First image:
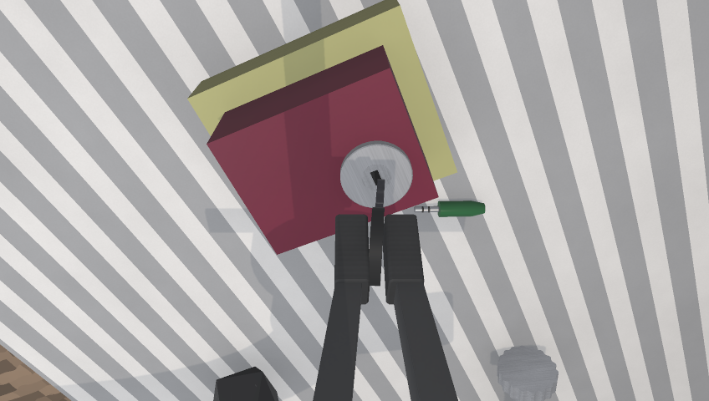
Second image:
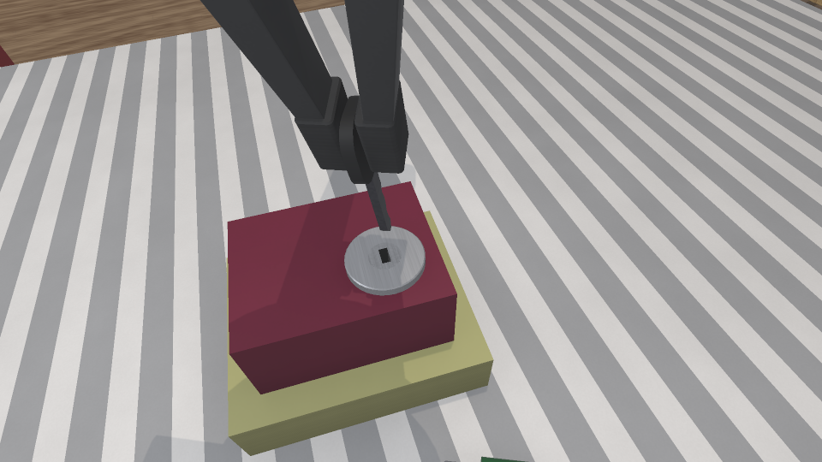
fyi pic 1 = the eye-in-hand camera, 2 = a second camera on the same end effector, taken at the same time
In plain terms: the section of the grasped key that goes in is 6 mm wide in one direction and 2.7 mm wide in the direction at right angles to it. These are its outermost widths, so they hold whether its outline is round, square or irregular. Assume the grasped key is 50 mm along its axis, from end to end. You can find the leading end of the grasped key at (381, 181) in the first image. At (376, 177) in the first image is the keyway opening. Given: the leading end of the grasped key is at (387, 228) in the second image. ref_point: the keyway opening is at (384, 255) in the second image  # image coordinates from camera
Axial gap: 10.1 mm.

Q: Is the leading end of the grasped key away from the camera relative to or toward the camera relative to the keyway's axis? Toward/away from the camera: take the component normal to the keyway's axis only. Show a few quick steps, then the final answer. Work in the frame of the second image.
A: The second image: tip at (387, 228), keyway at (384, 255)
The first image: tip at (381, 181), keyway at (376, 177)
Let g be the gap along the axis, d the offset away from the second image's camera, and s the offset to the right in the second image
s ≈ 2.0 mm
In the second image it looks 9.1 mm out along the axis: 0.62 g + 0.79 d - 0.01 s = 9.1
In the first image it looks 1.5 mm out along the axis: 0.48 g - 0.87 d - 0.11 s = 1.5
Solving: g = 10.1 mm, d = 3.6 mm
Answer: Away
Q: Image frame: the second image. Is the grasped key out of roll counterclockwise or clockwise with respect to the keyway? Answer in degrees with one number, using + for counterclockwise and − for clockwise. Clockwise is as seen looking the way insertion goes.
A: -23
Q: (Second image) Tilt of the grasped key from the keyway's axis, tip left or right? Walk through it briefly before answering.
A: Tip at (387, 228)
50 mm back along its center line: (350, 108)
If it were straight, that would be at (371, 104)
The difference has a component of 21.3 px left
At about 3.81 px/mm, that's 21.3 / 3.81 = 5.6 mm
Its tail end leans asin(5.6 / 50) = 6° that way, so its tip points right
Answer: Right
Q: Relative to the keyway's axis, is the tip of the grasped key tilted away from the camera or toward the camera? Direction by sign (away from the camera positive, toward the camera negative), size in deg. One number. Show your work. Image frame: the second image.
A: Tip at (387, 228)
50 mm back along its center line: (350, 108)
If it were straight, that would be at (371, 104)
The difference has a component of 0.7 px toward the camera
At about 2.16 px/mm, that's 0.7 / 2.16 = 0.3 mm
Its tail end leans asin(0.3 / 50) = 0° that way
Answer: 0
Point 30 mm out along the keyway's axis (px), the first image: (381, 219)
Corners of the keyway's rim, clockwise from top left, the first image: (369, 172), (377, 169), (383, 182), (375, 185)
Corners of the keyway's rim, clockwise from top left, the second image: (378, 249), (386, 247), (391, 261), (382, 263)
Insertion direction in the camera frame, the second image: [0.04, 0.65, 0.76]
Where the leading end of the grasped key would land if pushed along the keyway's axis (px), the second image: (389, 247)
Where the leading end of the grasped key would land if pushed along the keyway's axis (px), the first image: (379, 168)
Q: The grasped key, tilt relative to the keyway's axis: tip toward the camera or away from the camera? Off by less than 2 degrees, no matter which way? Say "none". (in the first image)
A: none
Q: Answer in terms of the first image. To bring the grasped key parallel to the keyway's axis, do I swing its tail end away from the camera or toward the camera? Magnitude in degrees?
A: Toward, 1 degree
